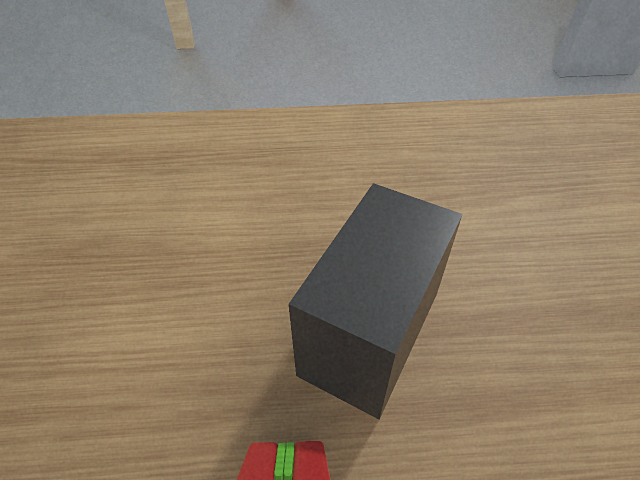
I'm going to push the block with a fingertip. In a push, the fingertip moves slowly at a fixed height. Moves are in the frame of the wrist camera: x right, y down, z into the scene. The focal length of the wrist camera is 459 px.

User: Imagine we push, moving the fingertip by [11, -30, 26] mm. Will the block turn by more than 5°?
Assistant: Yes.

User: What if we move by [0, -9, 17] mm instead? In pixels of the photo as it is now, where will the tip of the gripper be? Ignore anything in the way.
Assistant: [290, 415]

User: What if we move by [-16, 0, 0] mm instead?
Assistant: [232, 468]
